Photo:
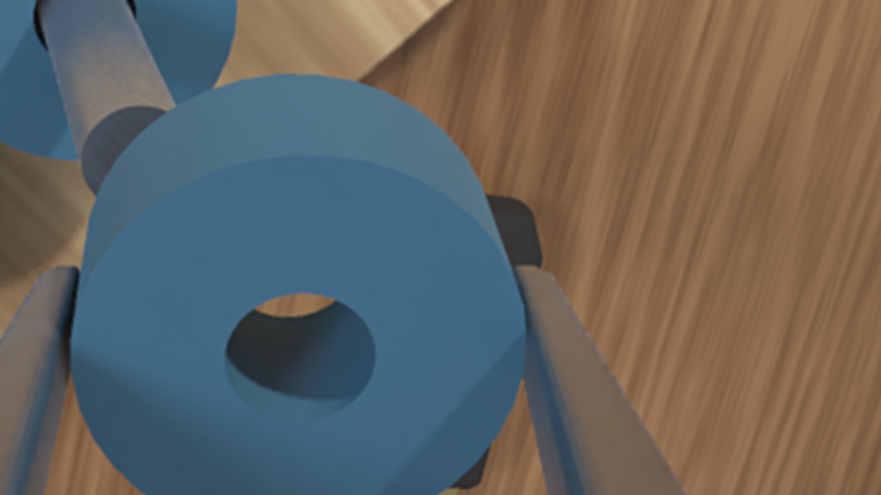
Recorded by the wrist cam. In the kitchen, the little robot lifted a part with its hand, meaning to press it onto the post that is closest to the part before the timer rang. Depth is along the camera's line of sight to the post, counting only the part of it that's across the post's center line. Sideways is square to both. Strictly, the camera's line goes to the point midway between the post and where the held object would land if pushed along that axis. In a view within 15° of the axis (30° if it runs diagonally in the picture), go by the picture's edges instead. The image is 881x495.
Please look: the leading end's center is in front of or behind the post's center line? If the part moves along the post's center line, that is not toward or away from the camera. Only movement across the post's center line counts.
behind
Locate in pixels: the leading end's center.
(290, 258)
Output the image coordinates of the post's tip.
(137, 158)
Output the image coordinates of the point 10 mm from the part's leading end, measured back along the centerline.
(297, 330)
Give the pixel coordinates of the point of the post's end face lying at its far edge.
(159, 204)
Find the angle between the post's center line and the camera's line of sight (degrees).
24°
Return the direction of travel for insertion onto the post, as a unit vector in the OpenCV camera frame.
[-0.24, -0.31, 0.92]
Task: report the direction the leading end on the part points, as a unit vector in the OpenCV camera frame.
[-0.06, -0.39, 0.92]
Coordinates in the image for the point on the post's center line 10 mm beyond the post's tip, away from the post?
(156, 209)
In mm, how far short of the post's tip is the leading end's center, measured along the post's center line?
6.7 mm
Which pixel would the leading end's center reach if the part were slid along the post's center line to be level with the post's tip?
(271, 223)
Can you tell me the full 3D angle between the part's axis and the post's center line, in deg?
11°
